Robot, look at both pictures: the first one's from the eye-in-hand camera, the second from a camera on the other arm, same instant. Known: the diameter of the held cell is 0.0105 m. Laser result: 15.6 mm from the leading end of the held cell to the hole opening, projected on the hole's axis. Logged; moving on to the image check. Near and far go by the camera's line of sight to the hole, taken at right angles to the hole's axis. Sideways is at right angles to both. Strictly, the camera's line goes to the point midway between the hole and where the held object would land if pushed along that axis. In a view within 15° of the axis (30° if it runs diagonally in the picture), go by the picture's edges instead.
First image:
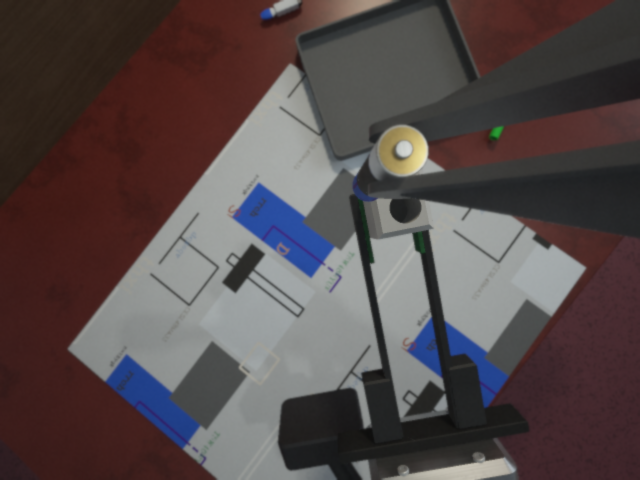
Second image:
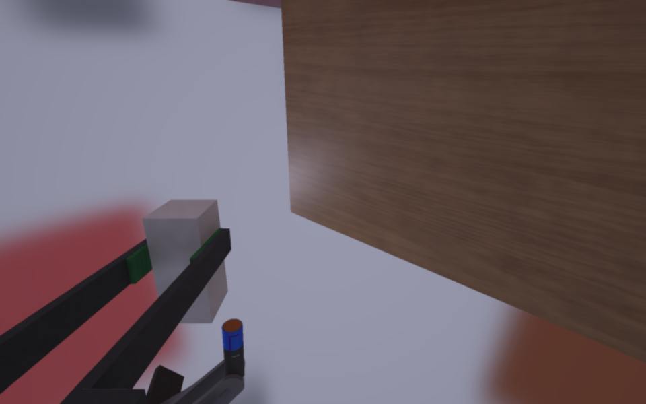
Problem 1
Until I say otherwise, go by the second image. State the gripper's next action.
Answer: Tilt the held cell's tail end 2.5 deg to the right and 2.5 deg toward the viewer, pivoting on its tip. Shift the held cell 16.3 mm to the left and 2.7 mm toward the viewer. Then slide it straight in.
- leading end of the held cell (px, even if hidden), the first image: [368, 185]
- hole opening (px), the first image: [405, 207]
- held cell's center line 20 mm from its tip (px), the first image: [379, 173]
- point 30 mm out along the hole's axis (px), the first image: [427, 200]
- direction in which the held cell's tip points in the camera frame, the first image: [-0.02, 0.00, 1.00]
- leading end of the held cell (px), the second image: [232, 325]
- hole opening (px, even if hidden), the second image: [194, 312]
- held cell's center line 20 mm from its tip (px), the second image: [233, 354]
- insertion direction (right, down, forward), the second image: [0.00, -0.95, -0.32]
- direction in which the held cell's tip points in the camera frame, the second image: [0.06, -0.94, -0.34]
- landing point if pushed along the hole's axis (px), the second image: [229, 300]
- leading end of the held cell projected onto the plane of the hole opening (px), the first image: [363, 191]
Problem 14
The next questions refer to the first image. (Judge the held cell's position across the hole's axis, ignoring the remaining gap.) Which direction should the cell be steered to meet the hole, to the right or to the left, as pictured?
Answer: It should be steered to the right.
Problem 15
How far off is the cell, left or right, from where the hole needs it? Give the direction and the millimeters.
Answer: 15.4 mm left
